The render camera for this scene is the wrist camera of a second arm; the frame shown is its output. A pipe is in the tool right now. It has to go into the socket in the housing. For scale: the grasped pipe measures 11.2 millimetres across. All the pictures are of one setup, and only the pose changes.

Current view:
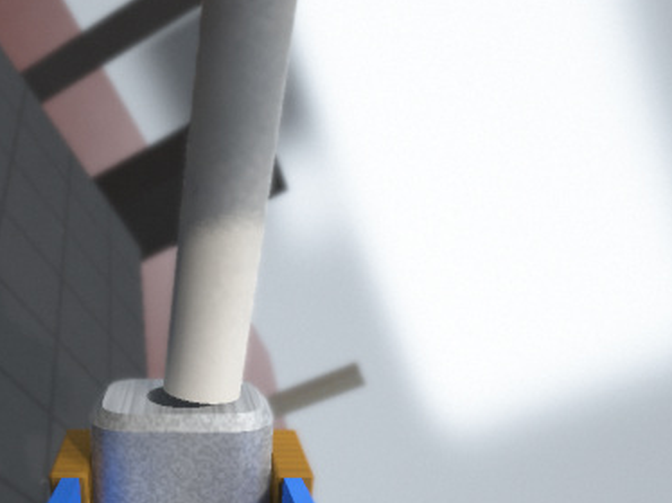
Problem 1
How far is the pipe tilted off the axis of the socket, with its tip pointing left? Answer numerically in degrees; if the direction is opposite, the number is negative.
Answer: +6

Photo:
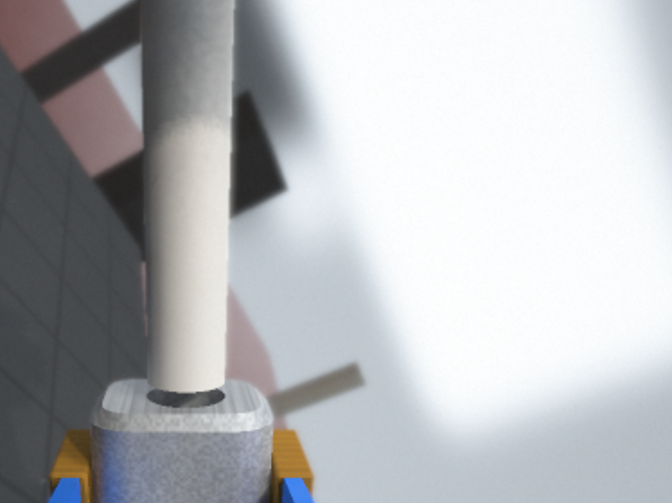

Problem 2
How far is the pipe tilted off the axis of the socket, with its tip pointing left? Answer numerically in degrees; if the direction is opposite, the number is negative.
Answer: 0

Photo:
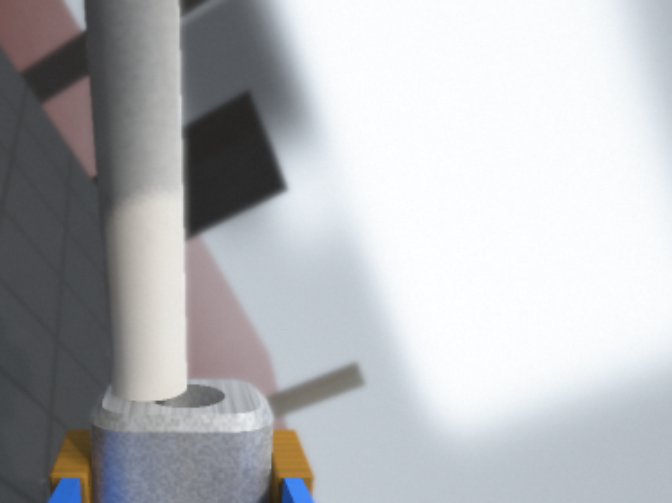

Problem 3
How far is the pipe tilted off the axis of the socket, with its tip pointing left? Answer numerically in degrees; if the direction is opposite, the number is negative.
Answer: -1

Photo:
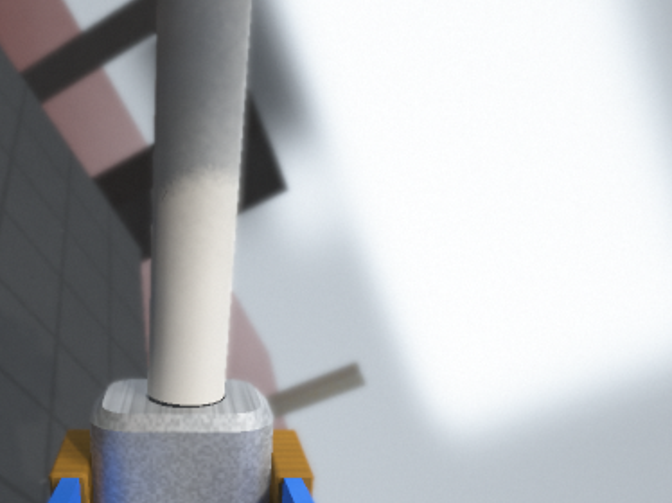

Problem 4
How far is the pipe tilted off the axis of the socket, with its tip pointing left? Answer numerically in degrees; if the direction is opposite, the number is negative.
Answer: +2

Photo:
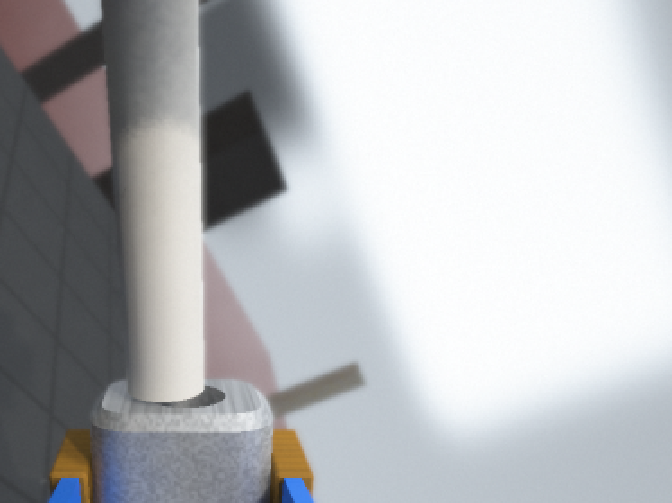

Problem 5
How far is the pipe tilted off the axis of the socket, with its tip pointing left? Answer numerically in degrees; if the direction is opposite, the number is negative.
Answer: -2

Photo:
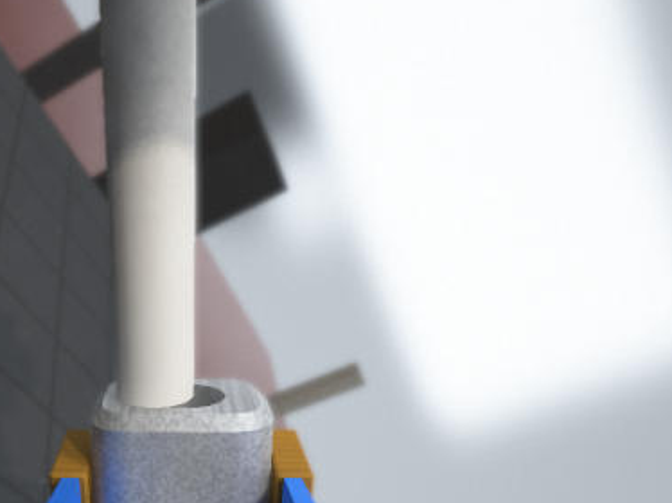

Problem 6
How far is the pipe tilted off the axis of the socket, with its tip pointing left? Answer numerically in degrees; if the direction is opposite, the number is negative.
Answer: 0

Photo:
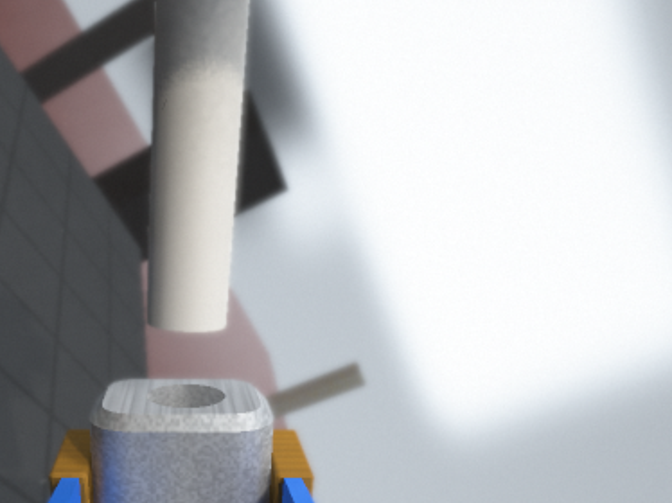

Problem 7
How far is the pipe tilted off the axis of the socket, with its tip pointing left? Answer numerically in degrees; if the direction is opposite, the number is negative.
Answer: +3

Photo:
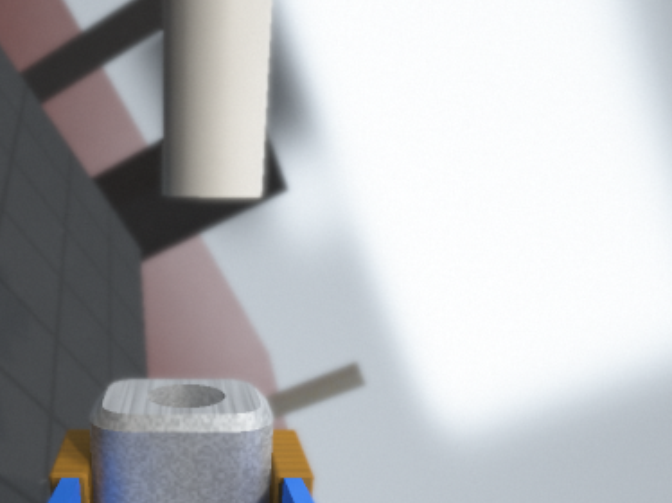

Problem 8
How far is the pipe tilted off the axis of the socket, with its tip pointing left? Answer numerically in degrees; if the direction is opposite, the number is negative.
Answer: +1
